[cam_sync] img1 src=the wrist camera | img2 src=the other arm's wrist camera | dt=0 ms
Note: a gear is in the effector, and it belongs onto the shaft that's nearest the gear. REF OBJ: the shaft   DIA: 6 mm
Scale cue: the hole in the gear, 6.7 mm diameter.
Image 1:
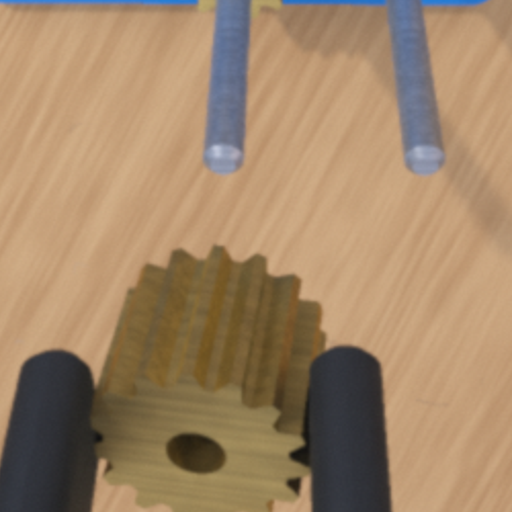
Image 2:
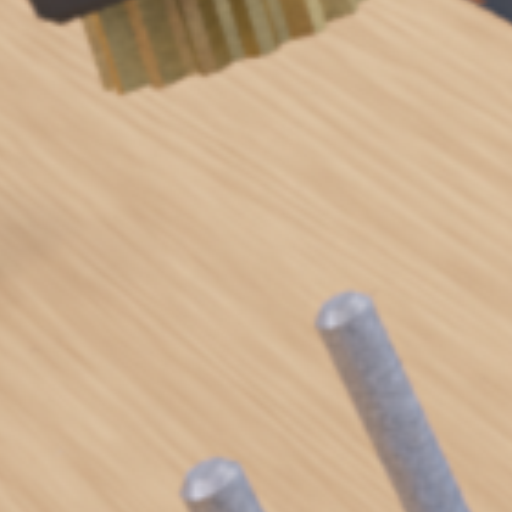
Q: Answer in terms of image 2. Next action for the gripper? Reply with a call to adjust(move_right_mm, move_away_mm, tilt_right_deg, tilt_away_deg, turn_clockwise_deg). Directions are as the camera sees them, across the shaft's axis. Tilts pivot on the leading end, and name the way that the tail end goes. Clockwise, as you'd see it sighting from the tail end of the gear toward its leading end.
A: adjust(-1.5, 3.2, -8, -4, 0)
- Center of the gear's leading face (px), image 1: [225, 320]
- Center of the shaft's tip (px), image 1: [222, 165]
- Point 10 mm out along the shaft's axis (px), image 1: [219, 221]
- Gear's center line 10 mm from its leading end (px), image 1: [209, 392]
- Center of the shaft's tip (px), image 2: [337, 301]
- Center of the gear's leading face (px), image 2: [234, 43]
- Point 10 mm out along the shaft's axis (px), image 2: [295, 211]
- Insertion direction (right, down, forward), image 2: [0.47, 0.79, 0.40]
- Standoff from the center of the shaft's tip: 28 mm
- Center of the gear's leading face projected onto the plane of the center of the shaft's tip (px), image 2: [357, 304]
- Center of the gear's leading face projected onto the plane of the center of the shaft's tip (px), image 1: [234, 150]
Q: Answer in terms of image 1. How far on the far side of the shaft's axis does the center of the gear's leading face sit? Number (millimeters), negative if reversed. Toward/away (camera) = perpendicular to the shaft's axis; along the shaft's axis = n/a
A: -3
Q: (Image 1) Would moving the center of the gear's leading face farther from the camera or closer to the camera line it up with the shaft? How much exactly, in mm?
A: 3 mm farther
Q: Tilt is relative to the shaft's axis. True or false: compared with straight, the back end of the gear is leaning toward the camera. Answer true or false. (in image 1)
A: true
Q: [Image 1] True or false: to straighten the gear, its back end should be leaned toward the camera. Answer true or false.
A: false
